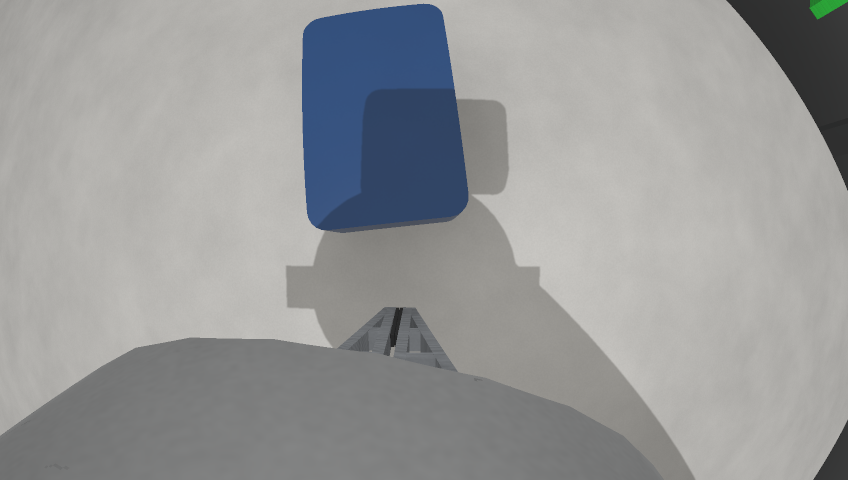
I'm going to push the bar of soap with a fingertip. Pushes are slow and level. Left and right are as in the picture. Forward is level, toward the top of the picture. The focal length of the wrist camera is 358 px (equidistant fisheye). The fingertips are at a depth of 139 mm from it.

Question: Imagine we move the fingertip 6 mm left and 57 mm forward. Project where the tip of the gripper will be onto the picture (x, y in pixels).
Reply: [386, 169]

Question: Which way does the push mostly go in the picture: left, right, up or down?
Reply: up

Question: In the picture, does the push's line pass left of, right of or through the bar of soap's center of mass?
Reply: Through it

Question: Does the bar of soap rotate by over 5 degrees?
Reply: No.

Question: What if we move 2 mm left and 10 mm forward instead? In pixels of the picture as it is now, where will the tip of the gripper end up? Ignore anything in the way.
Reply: [393, 287]
